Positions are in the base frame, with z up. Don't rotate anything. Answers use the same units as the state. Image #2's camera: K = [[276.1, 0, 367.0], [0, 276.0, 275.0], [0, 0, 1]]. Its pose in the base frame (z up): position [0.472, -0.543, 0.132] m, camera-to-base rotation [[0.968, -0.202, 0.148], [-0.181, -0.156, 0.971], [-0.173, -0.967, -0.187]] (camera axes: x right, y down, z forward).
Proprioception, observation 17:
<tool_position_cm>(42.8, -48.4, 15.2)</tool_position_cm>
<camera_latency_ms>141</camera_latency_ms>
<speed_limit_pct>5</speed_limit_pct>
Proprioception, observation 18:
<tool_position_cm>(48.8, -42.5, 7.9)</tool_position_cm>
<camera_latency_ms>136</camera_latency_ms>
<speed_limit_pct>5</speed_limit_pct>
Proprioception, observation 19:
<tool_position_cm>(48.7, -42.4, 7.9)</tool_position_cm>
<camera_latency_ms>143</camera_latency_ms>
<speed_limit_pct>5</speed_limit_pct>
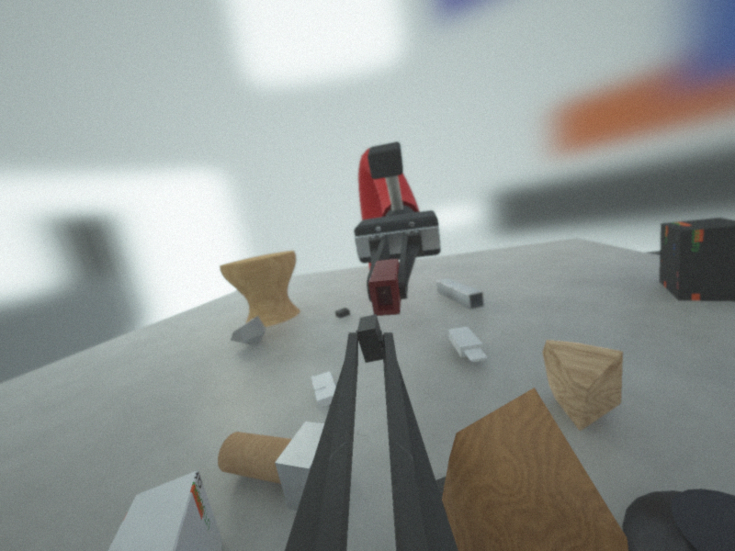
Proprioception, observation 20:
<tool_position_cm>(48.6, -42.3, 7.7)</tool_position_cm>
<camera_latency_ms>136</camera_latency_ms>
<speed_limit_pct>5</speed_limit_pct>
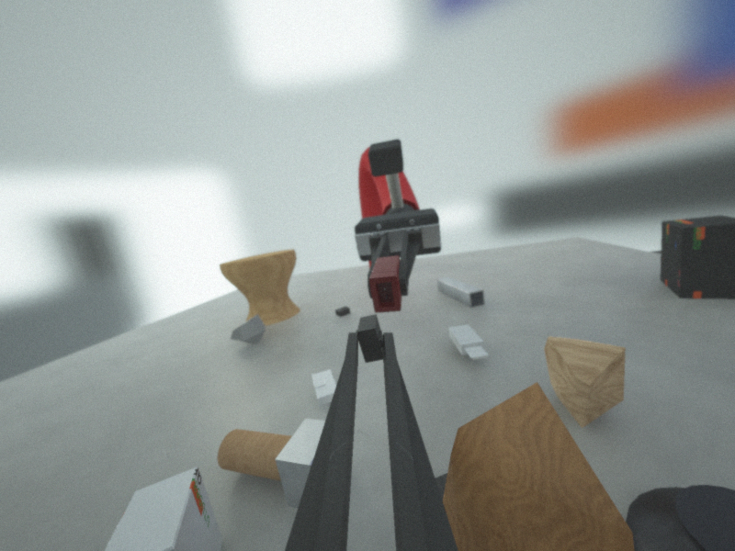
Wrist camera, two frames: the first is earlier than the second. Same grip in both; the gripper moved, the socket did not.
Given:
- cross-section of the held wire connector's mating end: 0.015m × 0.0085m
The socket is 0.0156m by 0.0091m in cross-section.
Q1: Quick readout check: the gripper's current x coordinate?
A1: 48.6

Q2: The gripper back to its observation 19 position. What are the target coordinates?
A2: (48.7, -42.4, 7.9)

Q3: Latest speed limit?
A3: 5%
